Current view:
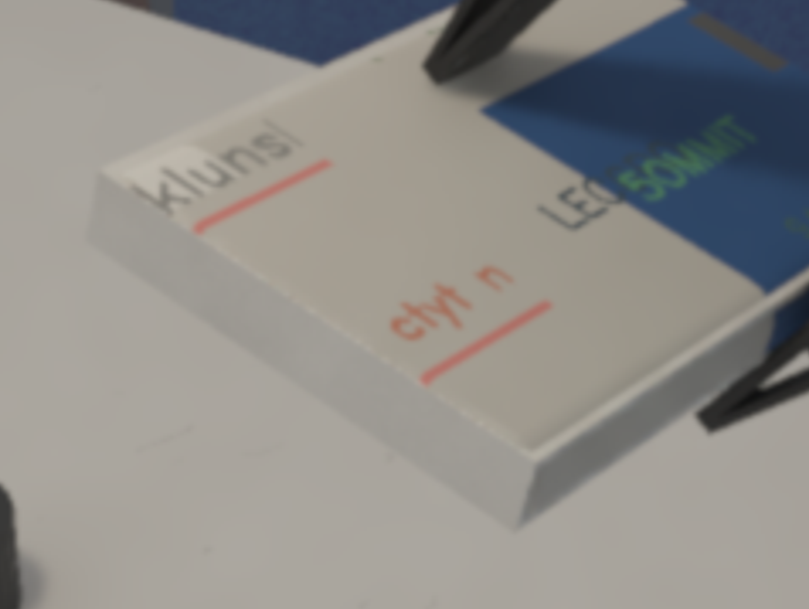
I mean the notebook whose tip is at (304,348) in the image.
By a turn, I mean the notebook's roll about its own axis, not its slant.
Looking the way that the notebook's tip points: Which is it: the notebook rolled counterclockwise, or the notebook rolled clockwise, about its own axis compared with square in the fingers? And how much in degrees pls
Clockwise, 25°
